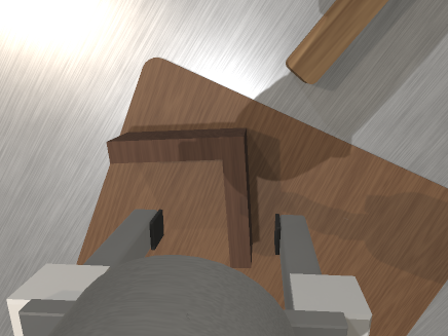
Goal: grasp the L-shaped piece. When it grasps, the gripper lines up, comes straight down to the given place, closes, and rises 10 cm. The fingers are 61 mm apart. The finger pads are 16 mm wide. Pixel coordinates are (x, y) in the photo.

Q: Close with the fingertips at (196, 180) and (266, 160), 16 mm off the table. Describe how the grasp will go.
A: It's held firmly, and lifts cleanly.
